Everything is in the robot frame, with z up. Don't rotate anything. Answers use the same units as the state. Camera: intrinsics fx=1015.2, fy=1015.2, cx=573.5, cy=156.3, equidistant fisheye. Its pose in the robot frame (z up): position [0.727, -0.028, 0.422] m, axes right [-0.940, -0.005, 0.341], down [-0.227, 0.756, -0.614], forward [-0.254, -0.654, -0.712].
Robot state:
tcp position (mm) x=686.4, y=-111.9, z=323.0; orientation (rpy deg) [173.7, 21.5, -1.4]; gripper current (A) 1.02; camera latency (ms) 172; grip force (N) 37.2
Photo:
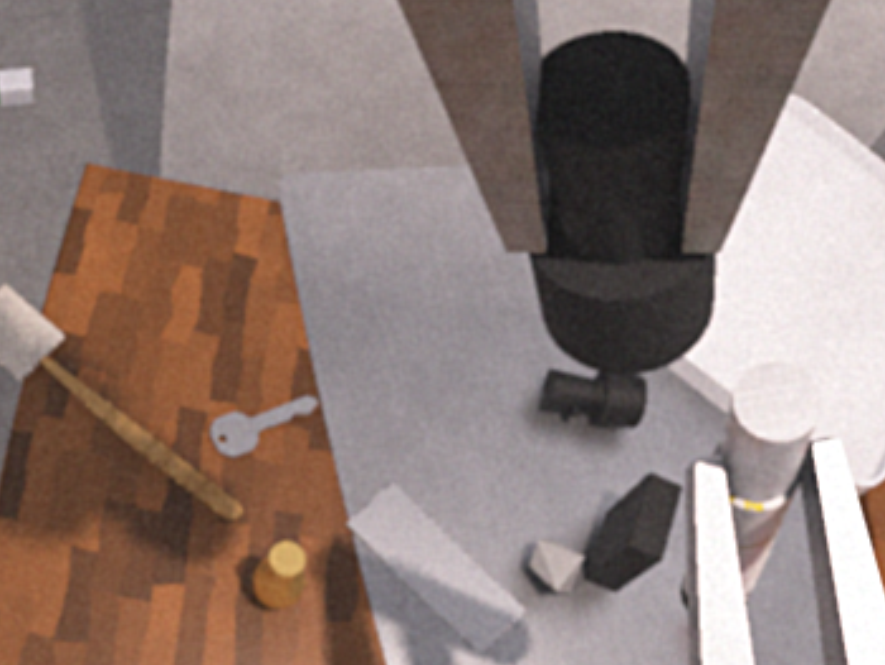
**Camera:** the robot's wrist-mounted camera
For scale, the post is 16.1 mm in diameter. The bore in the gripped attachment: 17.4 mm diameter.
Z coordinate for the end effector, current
323.0 mm

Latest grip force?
37.2 N
